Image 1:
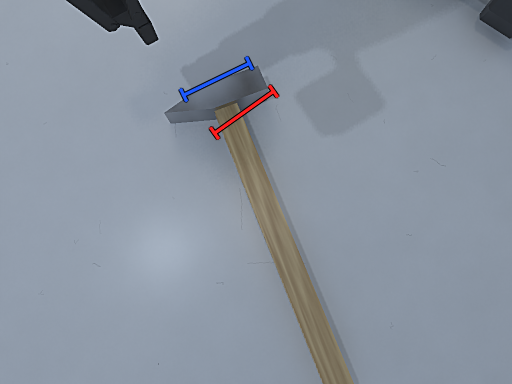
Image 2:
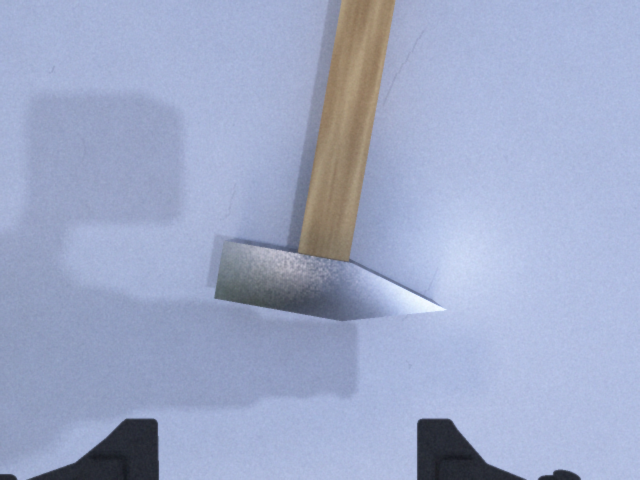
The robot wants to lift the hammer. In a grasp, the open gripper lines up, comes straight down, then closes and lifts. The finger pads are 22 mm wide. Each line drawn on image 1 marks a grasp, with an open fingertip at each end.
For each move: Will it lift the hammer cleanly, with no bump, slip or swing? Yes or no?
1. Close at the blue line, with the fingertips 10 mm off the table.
No
